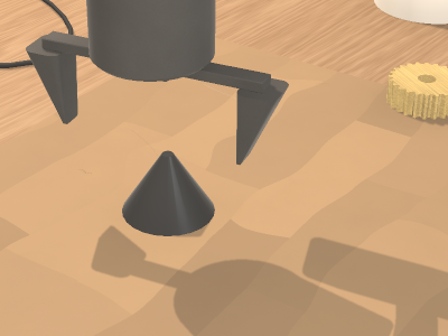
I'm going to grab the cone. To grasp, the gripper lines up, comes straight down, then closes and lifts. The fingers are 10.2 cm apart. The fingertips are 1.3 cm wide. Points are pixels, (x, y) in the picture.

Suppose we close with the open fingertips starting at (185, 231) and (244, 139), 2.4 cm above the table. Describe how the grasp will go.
The fingers miss it, and close on air.
